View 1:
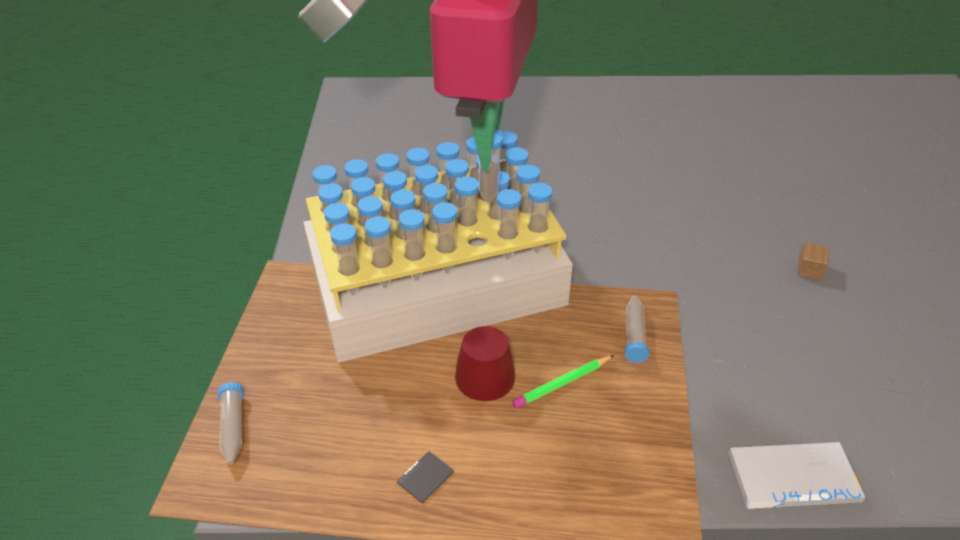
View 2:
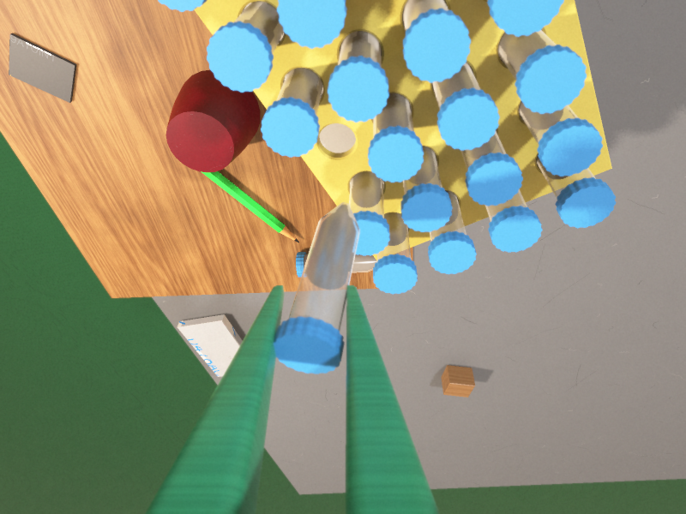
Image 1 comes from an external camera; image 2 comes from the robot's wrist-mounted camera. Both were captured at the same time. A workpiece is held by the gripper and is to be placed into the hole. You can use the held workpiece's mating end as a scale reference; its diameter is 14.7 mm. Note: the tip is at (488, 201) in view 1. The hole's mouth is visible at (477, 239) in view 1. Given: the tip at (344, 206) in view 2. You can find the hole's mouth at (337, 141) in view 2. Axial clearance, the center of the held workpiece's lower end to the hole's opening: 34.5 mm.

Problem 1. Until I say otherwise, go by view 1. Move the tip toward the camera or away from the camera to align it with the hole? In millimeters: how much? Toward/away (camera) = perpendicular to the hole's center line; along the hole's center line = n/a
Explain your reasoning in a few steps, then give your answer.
View 1: tip at (488, 201), hole at (477, 239)
View 2: tip at (344, 206), hole at (337, 141)
Let g be the gap along the axis, d the offset away from view 1's camera, and s the offset to the right in view 1
s ≈ 8.3 mm
In view 1 it looks 27.9 mm out along the axis: 0.75 g + 0.66 d - 0.01 s = 27.9
In view 2 it looks 5.6 mm across the axis (right is positive): 0.94 d + 0.33 s = 5.6
Solving: g = 34.6 mm, d = 3.0 mm
Answer: 3.0 mm toward
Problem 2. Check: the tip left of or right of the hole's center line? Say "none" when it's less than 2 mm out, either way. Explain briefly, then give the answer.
Tip at (488, 201), hole at (477, 239)
Gap along the axis ≈ 34.5 mm
Pushed straight in, it lands at (488, 236)
Its miss has a component of 10.7 px right
Scale that way ≈ 1.29 px/mm
Offset = 10.7 / 1.29 = 8.3 mm
Answer: Right
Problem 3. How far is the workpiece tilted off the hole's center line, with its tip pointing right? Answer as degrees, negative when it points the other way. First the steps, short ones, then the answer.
Tip at (488, 201)
20 mm back along its center line: (488, 182)
If it were straight, that would be at (488, 180)
The difference has a component of 0.4 px right
At about 1.38 px/mm, that's 0.4 / 1.38 = 0.3 mm
Its tail end leans asin(0.3 / 20) = 1° that way, so its tip points left
Answer: -1
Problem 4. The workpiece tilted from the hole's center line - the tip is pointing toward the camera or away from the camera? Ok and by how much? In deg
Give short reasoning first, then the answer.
Tip at (488, 201)
20 mm back along its center line: (488, 182)
If it were straight, that would be at (488, 180)
The difference has a component of 1.9 px toward the camera
At about 0.83 px/mm, that's 1.9 / 0.83 = 2.3 mm
Its tail end leans asin(2.3 / 20) = 7° that way, so its tip points away from the camera
Answer: 7 deg away
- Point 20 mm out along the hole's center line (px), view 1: (477, 219)
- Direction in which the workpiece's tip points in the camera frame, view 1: [-0.01, 0.65, 0.76]
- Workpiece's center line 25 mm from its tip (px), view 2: (332, 253)
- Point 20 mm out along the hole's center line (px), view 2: (334, 167)
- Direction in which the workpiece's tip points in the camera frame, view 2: [0.15, -0.68, 0.71]
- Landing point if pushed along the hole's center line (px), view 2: (348, 158)
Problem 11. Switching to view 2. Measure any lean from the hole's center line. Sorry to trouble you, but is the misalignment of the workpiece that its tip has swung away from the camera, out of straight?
No
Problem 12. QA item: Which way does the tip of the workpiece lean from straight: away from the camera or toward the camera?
The tip leans 3° toward the camera.
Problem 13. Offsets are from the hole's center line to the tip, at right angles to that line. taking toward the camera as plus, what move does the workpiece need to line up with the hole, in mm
+7.0 mm
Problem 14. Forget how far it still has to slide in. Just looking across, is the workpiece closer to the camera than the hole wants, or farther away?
farther away
